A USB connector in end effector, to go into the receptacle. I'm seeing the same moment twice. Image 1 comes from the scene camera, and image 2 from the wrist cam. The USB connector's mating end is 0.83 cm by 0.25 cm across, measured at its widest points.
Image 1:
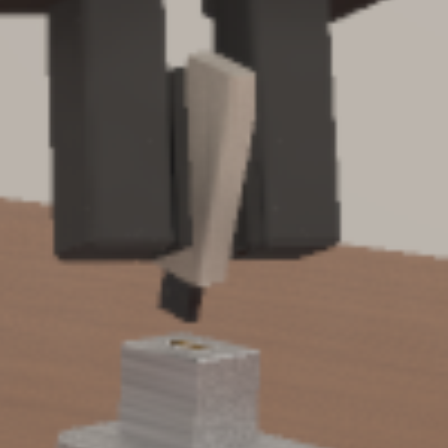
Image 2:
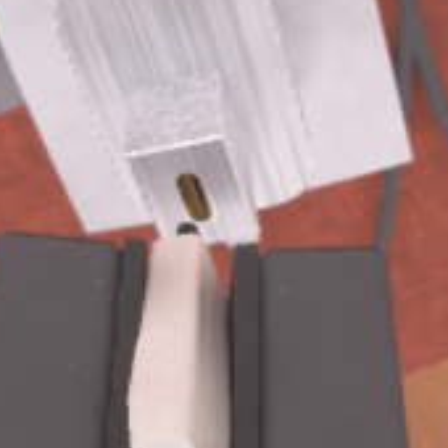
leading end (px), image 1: (177, 314)
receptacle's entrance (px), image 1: (190, 345)
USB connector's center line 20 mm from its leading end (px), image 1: (199, 189)
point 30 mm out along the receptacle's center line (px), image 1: (195, 147)
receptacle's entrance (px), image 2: (194, 197)
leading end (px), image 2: (194, 247)
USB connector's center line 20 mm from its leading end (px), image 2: (186, 345)
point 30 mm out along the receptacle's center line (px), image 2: (203, 385)
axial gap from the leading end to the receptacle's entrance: 3.8 mm
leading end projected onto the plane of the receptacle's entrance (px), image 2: (193, 226)
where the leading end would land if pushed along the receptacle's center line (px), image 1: (176, 339)
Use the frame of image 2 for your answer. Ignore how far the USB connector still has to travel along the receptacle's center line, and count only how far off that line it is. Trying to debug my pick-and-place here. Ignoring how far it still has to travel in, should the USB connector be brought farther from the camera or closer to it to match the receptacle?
Closer
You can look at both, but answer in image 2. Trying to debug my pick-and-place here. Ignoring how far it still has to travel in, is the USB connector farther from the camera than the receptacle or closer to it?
Farther
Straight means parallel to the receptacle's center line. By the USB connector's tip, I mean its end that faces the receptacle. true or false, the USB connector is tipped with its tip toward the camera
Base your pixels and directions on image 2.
false
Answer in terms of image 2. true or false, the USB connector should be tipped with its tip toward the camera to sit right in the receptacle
true
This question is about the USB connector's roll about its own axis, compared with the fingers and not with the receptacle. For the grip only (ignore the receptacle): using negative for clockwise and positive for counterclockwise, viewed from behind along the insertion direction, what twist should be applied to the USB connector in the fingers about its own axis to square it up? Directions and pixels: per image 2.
-18.6°
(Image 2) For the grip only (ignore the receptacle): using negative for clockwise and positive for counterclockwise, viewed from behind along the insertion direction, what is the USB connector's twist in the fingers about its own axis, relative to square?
18.6°
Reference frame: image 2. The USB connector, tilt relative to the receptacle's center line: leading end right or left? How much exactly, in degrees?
3.6 degrees right
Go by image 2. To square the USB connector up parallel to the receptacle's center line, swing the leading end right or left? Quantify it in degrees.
3.6 degrees left
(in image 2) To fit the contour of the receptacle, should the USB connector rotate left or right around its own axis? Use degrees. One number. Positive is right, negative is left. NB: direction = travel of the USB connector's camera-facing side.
1.3
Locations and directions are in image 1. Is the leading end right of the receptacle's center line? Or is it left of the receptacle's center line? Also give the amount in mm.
2.1 mm left
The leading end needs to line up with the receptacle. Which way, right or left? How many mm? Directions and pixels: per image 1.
2.1 mm right
